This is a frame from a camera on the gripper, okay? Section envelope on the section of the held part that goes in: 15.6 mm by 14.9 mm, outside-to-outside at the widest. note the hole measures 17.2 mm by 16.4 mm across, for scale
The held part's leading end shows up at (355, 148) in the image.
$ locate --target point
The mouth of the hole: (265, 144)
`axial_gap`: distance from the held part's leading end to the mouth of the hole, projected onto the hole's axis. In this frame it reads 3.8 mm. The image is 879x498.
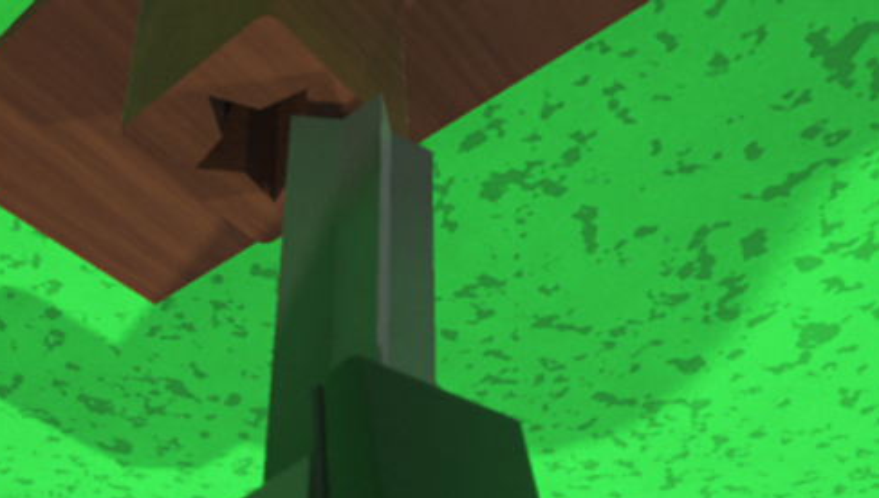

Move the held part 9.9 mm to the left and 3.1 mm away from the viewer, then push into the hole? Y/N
No. Tilt the held part's back end 2° to the right, pivoting on its tip. Roll it 15° clockwise, as seen from its back end. Then make that move, and push it straight in.
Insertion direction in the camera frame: [0.03, -0.87, 0.50]
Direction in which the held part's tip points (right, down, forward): [0.06, -0.88, 0.47]
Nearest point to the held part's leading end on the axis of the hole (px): (264, 169)
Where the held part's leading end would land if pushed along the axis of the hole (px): (354, 123)
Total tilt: 3°
